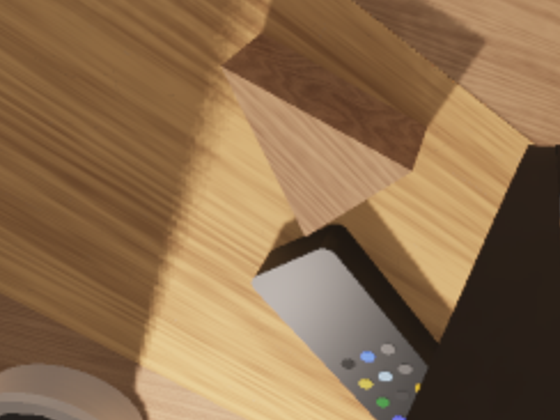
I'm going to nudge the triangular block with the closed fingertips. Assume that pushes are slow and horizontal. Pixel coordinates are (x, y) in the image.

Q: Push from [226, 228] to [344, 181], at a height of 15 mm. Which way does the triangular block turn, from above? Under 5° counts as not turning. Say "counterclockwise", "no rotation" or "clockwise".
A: counterclockwise
